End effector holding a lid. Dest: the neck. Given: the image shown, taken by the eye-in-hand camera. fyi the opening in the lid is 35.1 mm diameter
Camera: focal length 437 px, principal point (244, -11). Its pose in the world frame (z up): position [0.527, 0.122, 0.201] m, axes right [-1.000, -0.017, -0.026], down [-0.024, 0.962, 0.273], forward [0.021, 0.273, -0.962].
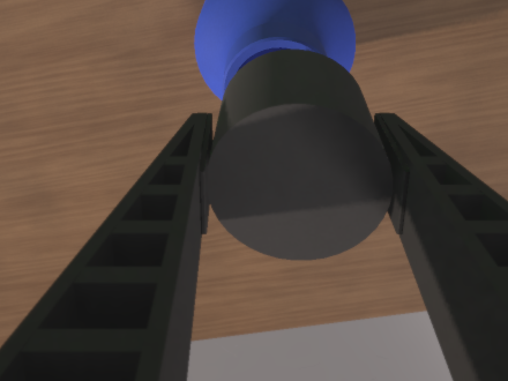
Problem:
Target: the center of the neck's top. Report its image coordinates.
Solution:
(279, 90)

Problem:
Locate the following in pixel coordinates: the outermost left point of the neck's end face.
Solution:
(224, 96)

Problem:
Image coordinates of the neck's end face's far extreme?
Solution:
(284, 138)

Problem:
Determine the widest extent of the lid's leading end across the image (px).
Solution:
145

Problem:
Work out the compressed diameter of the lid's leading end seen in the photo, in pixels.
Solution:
127

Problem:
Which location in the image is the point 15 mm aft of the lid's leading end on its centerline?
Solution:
(295, 150)

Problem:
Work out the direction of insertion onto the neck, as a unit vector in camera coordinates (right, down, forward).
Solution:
[0.03, -0.27, 0.96]

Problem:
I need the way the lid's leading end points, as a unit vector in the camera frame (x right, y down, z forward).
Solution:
[0.06, -0.27, 0.96]

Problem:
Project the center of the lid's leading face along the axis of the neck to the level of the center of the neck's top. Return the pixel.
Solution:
(289, 92)

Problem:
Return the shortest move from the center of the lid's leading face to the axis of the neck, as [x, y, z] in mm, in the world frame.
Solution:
[3.1, -0.5, 0.0]

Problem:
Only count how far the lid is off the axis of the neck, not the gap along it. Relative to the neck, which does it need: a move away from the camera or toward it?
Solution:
toward

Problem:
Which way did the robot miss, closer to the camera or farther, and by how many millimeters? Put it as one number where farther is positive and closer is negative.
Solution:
+1 mm

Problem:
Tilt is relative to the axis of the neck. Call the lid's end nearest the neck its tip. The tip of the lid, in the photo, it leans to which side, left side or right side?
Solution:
right

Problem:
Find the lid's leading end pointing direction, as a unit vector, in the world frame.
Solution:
[-0.04, 0.00, -1.00]

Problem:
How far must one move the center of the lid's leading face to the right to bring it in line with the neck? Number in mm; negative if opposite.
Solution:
-3

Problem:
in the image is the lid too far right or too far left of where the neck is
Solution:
too far right

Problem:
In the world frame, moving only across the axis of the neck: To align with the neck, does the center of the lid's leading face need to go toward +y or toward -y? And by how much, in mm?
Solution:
1 mm -y

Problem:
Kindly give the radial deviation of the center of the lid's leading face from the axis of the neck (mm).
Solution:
3
